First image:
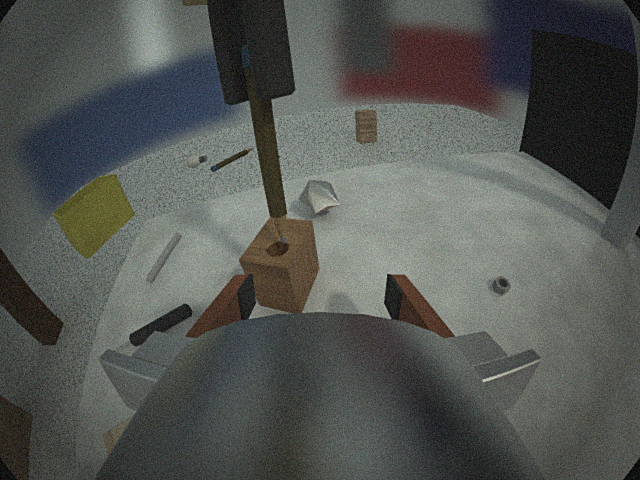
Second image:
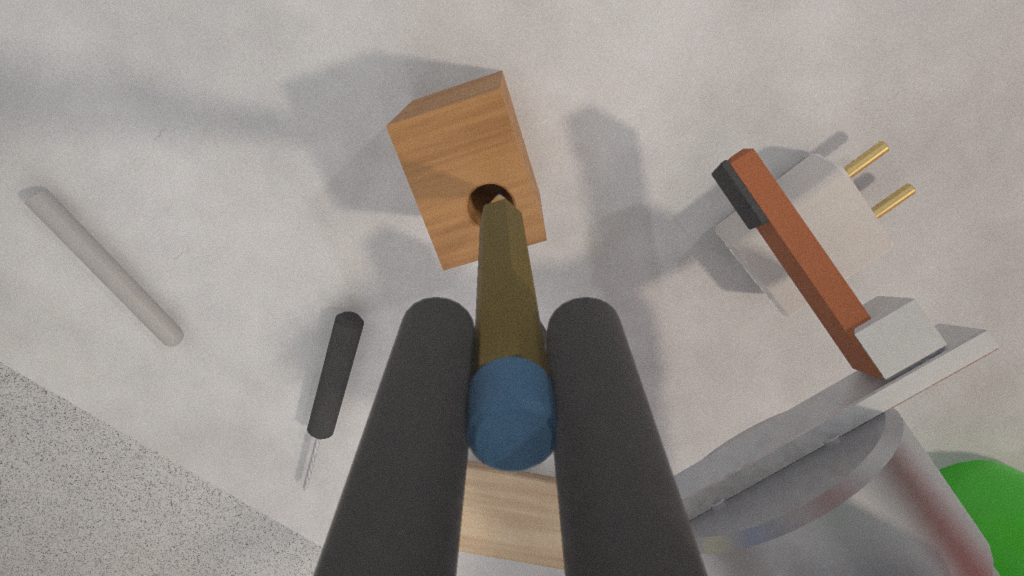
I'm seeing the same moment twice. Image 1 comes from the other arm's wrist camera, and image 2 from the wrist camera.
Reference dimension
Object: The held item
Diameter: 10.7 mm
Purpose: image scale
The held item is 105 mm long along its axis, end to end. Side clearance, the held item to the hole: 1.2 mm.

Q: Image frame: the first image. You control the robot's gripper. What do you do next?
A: Swing the held item's back end 3° to the left, pivoting on its leading end. Move the held item 4.6 mm to the left. Then guide it straight in.
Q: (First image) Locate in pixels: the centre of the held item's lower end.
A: (283, 243)
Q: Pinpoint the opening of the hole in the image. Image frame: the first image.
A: (277, 248)
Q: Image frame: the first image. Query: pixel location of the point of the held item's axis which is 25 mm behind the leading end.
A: (277, 206)
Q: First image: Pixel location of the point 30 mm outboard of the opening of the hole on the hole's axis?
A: (265, 204)
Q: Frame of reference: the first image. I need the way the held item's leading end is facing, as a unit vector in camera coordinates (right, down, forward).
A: [0.05, 0.77, 0.64]
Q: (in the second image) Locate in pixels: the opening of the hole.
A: (490, 207)
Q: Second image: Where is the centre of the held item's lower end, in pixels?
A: (499, 196)
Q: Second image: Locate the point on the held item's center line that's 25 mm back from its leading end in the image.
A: (500, 224)
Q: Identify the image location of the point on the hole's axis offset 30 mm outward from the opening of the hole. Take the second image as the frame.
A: (486, 246)
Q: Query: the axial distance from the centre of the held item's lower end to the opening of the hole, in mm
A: 2.1
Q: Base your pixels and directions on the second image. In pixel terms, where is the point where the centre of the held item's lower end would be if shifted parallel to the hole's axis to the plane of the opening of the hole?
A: (499, 194)
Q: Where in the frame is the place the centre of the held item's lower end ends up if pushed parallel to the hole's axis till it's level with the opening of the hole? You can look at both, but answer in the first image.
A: (284, 245)
